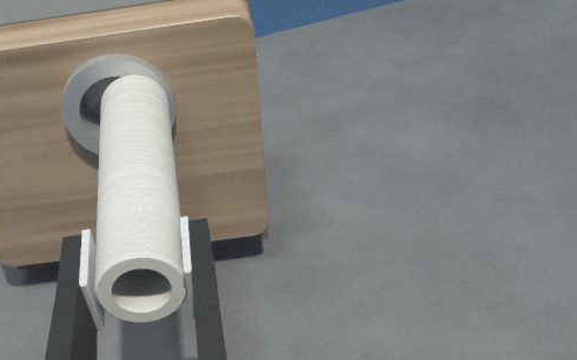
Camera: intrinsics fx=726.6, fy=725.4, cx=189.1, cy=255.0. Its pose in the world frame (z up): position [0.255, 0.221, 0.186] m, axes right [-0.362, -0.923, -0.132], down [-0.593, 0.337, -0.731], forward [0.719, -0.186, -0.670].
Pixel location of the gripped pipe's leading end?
(134, 106)

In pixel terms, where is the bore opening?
(118, 111)

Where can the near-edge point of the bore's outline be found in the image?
(120, 76)

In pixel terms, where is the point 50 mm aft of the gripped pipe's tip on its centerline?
(138, 205)

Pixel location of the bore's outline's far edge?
(117, 144)

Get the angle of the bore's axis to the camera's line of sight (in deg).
31°

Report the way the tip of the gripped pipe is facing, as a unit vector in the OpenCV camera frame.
[-0.08, -0.65, 0.76]

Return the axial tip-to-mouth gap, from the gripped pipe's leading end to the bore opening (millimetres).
0.6 mm

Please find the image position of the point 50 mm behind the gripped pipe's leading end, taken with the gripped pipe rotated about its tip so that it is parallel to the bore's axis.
(132, 211)

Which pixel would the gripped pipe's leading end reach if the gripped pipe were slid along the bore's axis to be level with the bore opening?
(134, 105)

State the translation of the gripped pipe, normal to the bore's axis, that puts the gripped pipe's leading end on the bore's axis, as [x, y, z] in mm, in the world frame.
[1.6, 4.8, -1.5]

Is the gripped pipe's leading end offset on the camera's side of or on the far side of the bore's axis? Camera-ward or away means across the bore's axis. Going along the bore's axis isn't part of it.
camera's side

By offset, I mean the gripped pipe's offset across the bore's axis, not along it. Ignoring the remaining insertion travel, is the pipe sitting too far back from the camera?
No.

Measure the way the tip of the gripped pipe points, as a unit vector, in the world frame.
[0.96, -0.29, -0.03]

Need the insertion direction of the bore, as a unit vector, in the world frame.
[0.95, -0.32, 0.00]

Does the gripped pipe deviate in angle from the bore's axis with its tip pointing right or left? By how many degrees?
left, 2°

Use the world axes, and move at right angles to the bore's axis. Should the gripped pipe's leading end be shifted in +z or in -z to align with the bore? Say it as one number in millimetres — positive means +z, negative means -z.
-1.5

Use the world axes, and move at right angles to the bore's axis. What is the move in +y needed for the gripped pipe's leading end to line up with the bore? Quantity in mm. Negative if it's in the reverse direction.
4.8

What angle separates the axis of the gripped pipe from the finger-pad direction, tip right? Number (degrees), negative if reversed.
-2

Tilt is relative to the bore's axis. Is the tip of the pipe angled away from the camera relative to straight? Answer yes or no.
yes

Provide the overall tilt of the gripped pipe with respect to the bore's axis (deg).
3°
